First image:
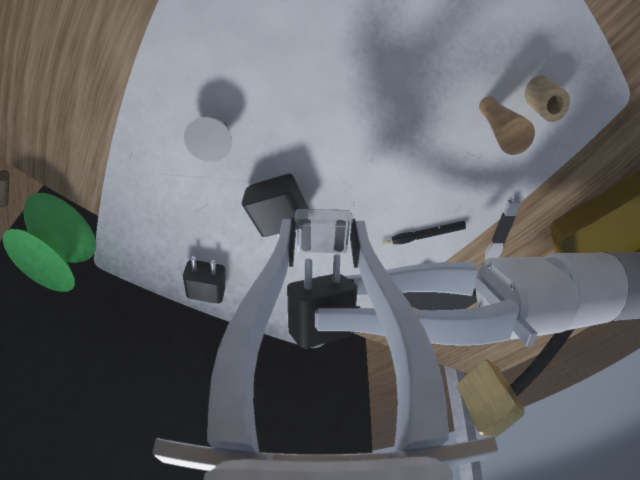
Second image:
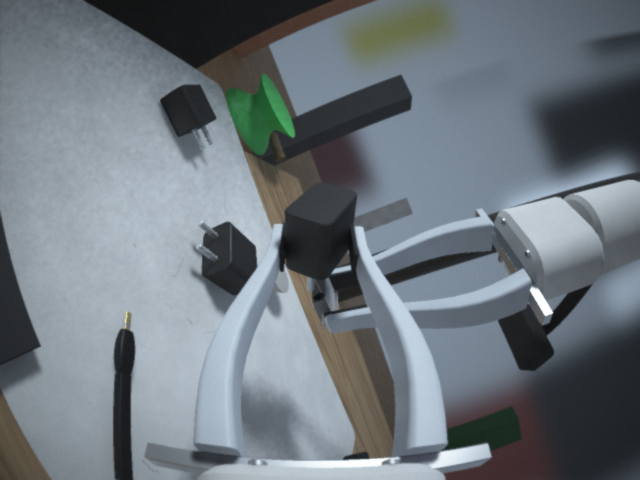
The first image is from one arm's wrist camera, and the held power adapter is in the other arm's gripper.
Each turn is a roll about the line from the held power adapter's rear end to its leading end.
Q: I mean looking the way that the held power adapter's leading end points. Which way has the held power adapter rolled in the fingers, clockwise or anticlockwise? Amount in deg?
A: Clockwise, 27°
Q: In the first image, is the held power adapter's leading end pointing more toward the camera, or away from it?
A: Toward
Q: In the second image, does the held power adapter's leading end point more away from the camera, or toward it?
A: Away
